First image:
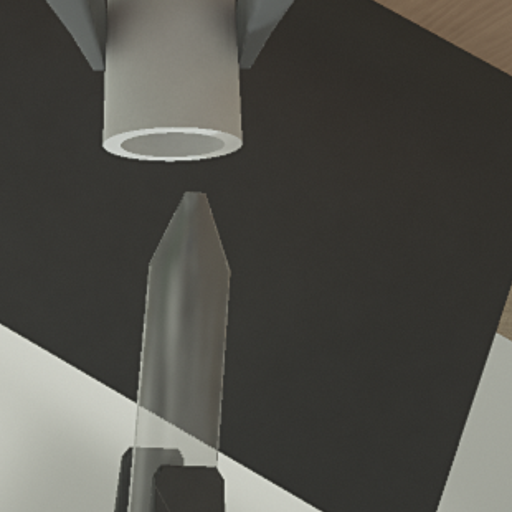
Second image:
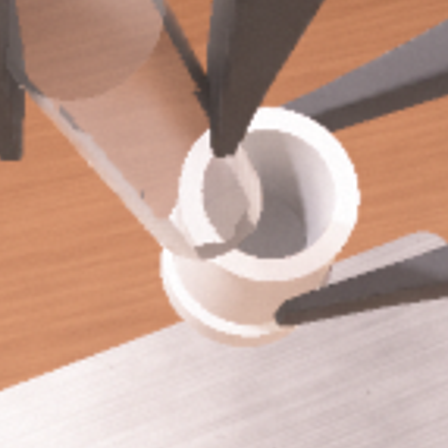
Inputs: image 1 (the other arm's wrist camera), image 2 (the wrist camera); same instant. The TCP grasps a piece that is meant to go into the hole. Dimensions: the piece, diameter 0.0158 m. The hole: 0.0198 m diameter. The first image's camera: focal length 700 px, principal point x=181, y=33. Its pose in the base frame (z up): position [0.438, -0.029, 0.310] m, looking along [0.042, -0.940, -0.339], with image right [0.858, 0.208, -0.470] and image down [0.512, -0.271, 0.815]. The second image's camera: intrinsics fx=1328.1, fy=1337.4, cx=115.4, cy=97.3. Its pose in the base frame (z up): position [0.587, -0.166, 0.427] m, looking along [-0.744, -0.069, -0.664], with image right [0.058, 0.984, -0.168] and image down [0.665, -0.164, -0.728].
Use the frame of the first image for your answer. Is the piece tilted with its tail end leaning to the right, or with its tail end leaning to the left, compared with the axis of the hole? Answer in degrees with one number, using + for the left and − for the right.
6

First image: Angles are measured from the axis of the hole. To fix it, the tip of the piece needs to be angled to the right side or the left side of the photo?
It needs to be angled to the left side.

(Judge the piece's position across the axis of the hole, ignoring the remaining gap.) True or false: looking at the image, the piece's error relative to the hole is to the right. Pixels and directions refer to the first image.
True

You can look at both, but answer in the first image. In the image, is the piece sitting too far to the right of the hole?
Yes

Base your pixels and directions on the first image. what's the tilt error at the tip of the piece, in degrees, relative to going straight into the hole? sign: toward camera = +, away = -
+13°

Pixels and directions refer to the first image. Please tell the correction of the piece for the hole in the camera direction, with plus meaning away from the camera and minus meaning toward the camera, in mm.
-9.6 mm

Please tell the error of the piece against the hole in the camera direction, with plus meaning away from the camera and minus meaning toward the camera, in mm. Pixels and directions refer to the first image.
+9.6 mm
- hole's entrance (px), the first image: x=172, y=145
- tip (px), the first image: x=195, y=192
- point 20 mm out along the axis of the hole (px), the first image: x=173, y=256
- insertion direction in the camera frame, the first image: [-0.01, -0.92, 0.38]
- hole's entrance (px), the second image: x=268, y=192
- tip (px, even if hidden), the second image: x=221, y=228
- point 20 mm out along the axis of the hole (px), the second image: x=284, y=150
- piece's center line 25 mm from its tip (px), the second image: x=185, y=175
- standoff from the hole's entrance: 7.2 mm
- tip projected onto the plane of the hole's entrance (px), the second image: x=218, y=241
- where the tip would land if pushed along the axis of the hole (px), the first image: x=194, y=156
